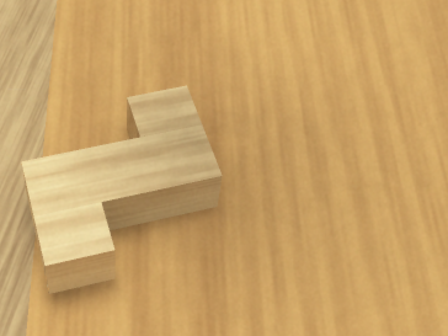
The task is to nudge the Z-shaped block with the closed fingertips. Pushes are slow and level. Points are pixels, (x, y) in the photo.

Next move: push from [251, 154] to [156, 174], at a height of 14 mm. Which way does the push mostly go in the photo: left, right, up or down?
left

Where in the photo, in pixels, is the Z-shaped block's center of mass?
[121, 184]

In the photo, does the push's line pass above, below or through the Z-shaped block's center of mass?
Through it

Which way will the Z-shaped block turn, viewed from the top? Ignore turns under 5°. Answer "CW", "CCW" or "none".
none
